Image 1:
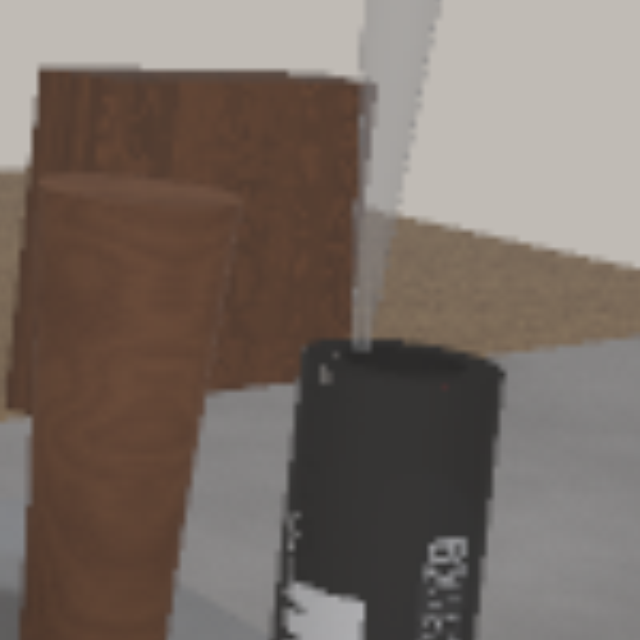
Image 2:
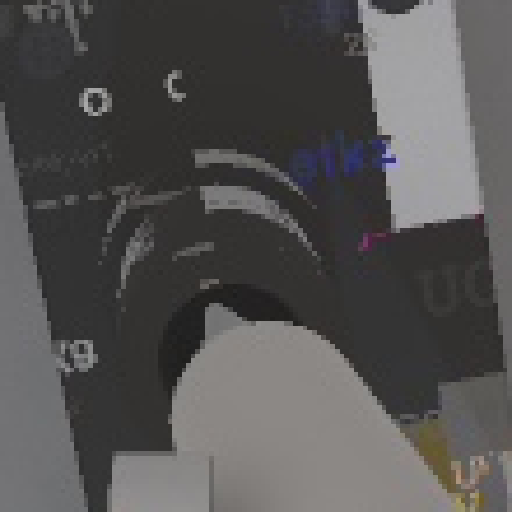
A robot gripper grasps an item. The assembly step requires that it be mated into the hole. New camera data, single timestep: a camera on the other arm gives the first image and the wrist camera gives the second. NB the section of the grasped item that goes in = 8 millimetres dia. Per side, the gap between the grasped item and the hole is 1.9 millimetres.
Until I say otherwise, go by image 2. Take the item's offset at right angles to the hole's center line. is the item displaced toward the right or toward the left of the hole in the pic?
toward the left
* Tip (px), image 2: x=215, y=313
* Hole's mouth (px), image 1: x=403, y=360
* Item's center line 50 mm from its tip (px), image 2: x=287, y=458
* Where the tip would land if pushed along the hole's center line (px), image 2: x=215, y=312
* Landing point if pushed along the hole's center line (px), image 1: x=359, y=355
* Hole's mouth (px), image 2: x=234, y=360
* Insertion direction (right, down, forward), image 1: [-0.11, 0.99, 0.02]
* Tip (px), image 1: x=360, y=348
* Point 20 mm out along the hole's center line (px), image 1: x=427, y=142
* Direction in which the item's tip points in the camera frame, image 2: [-0.08, -0.31, 0.95]
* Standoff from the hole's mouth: 0.6 mm

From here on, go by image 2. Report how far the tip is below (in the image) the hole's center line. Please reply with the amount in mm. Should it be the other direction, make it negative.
-3.7

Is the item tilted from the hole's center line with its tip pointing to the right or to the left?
Left

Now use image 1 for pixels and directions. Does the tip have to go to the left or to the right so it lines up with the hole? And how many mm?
Right, 4.0 mm

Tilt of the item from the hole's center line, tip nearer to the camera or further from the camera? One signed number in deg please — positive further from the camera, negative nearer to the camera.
-3

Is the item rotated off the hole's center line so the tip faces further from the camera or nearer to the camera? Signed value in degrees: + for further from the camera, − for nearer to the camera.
-3
